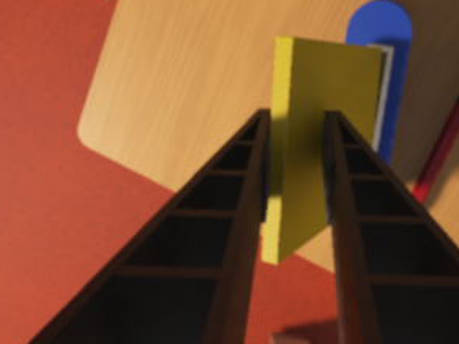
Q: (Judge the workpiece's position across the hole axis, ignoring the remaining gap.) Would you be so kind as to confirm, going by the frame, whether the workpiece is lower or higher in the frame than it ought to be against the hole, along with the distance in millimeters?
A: Higher, 3 mm
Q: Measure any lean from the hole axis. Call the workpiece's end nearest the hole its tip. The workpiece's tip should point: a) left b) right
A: a
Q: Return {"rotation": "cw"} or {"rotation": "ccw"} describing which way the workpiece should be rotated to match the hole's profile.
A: {"rotation": "cw"}
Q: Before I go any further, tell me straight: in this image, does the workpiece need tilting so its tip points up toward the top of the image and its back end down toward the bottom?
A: Yes
